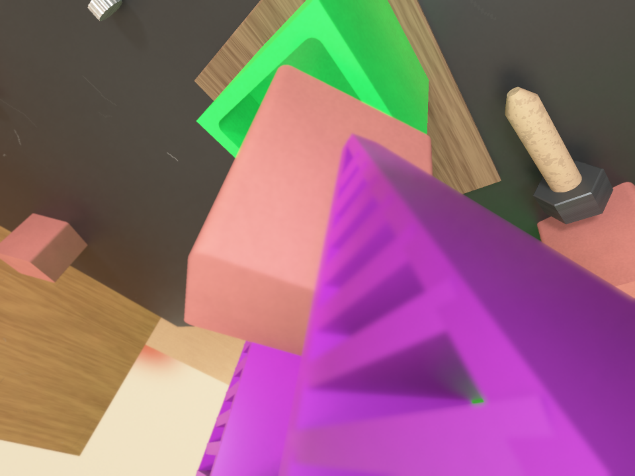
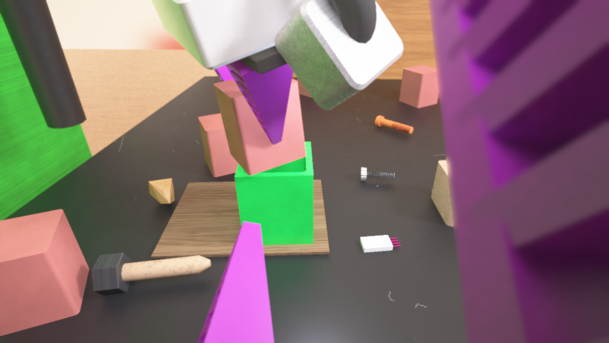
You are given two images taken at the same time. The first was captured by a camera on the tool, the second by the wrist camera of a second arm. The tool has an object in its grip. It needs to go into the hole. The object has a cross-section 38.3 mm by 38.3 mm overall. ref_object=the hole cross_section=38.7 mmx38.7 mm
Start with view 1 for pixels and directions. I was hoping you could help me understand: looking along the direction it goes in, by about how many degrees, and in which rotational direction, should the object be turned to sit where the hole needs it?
27° clockwise
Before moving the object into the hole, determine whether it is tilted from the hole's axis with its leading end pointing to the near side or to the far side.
near side
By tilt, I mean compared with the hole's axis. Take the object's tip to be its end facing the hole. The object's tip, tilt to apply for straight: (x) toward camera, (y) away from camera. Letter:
y
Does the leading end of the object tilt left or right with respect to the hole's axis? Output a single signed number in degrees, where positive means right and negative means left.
-5
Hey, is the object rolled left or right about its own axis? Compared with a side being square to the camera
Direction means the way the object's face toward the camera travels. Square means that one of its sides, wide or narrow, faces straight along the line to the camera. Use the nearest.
right
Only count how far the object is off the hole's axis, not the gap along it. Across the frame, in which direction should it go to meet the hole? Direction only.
left
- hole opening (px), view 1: [307, 144]
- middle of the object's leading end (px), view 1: [327, 161]
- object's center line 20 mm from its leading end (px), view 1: [314, 220]
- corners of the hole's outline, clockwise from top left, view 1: [214, 124], [314, 31], [404, 165], [303, 211]
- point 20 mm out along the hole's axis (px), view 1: [286, 192]
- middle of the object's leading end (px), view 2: [267, 154]
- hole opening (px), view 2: [275, 157]
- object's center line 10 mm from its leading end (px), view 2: [264, 139]
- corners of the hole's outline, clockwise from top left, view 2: [249, 145], [304, 144], [306, 171], [242, 173]
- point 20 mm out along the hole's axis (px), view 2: [274, 129]
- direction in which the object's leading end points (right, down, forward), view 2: [0.11, 0.86, 0.49]
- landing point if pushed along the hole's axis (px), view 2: [267, 161]
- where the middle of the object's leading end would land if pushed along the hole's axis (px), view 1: [331, 150]
